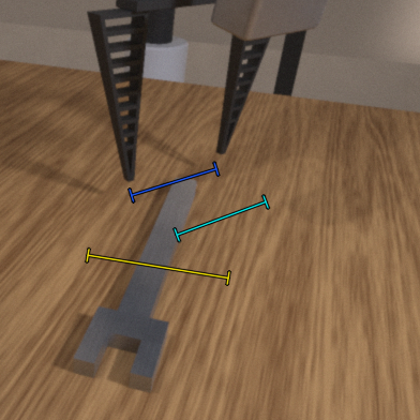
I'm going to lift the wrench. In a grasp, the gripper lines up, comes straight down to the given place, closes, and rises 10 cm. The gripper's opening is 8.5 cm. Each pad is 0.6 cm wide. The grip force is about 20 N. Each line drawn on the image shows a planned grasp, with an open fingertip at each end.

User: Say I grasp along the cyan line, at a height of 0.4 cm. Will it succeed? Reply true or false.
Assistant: false
